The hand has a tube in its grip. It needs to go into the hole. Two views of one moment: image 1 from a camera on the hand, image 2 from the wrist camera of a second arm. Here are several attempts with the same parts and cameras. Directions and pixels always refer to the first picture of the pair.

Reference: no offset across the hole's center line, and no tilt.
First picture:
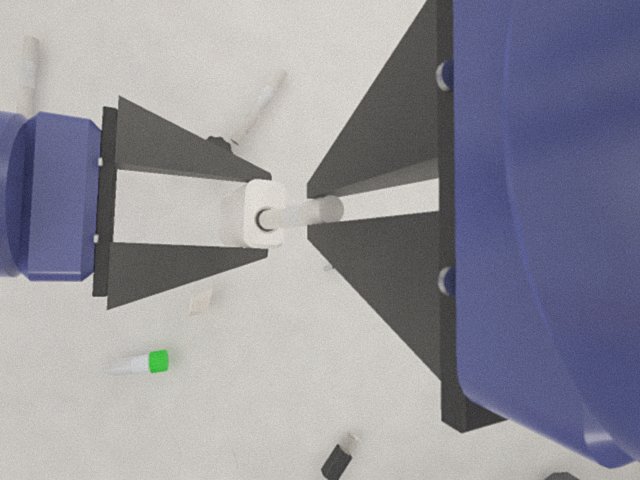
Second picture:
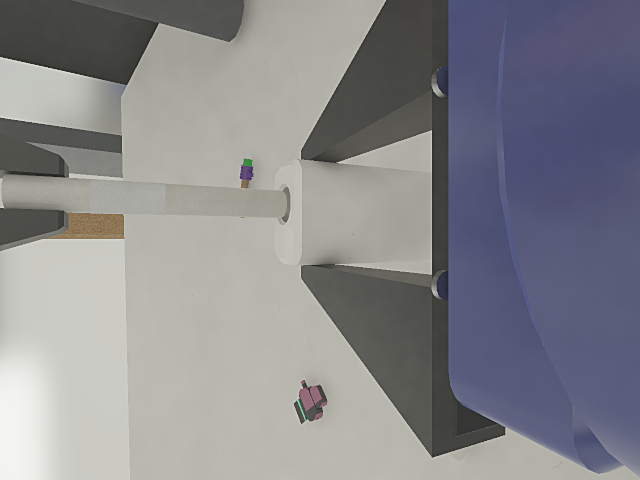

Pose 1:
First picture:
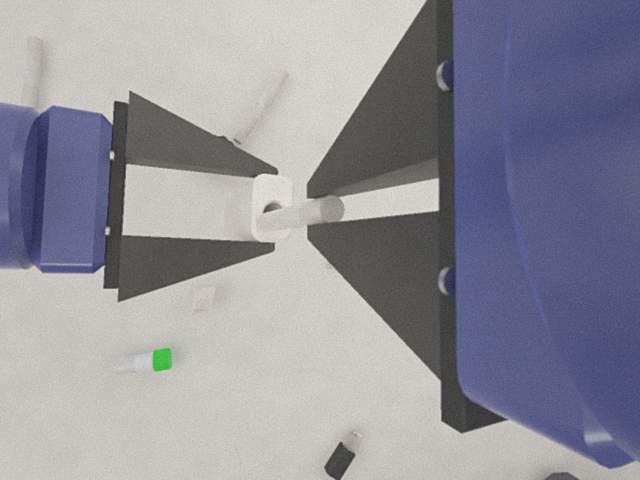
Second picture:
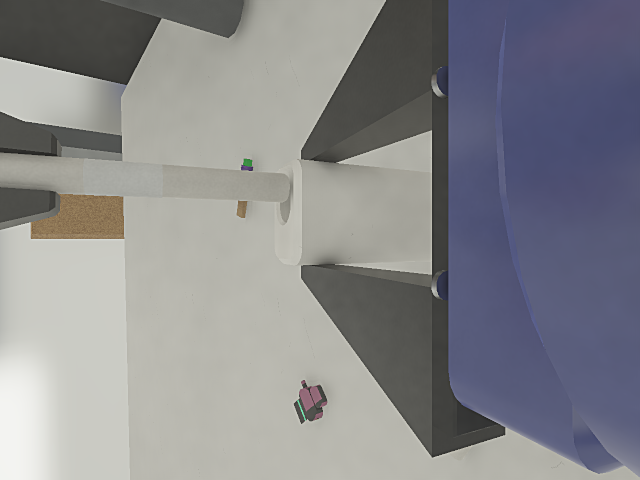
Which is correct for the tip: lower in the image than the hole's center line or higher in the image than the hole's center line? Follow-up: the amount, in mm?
lower, 3.4 mm
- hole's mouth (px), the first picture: (274, 213)
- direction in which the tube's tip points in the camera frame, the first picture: [-0.43, 0.02, 0.90]

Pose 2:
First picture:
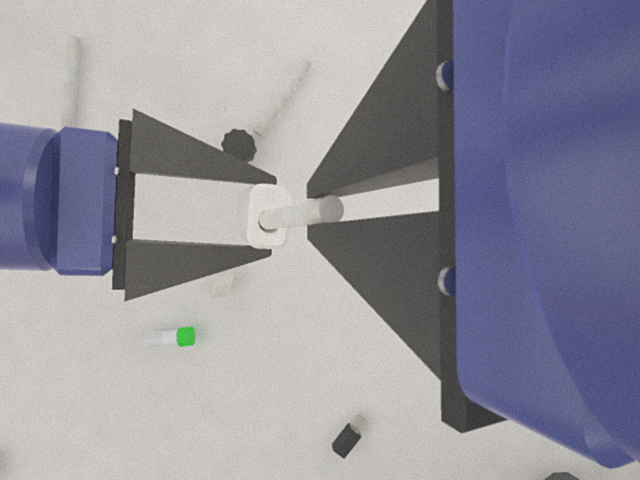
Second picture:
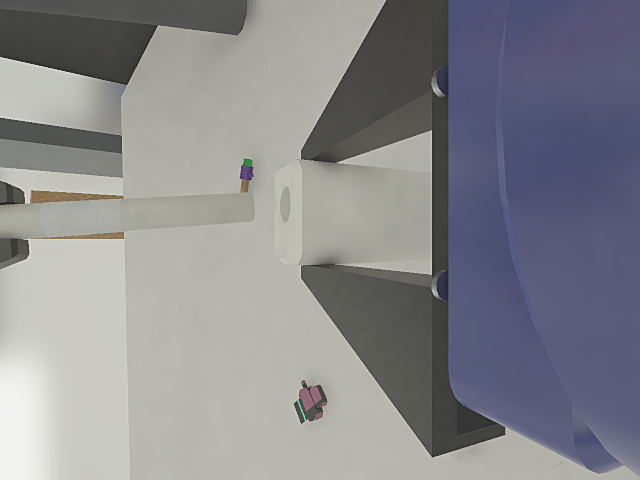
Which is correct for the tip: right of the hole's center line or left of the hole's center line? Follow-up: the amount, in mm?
left, 3.3 mm
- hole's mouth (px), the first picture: (270, 222)
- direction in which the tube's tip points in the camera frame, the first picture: [-0.41, 0.00, 0.91]
